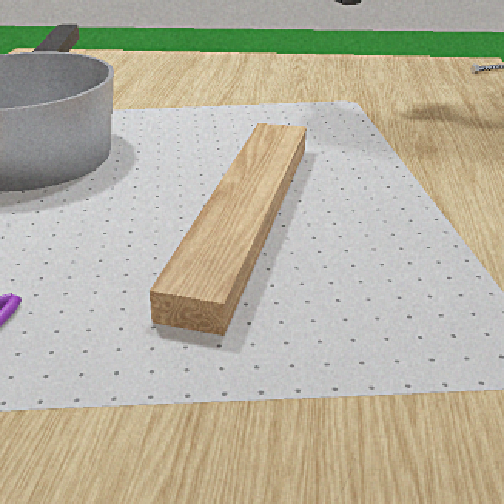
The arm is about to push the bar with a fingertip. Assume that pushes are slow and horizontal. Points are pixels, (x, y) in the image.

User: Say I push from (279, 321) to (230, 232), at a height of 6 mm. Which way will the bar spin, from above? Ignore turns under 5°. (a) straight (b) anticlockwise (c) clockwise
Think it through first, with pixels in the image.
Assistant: In the image, it goes mostly up.
The center of mass is at (245, 204). Projected to the push's height, it's at (244, 211).
The push's line passes left of the center of mass.
Pushing up, left of the center of mass, turns it clockwise.
Answer: c
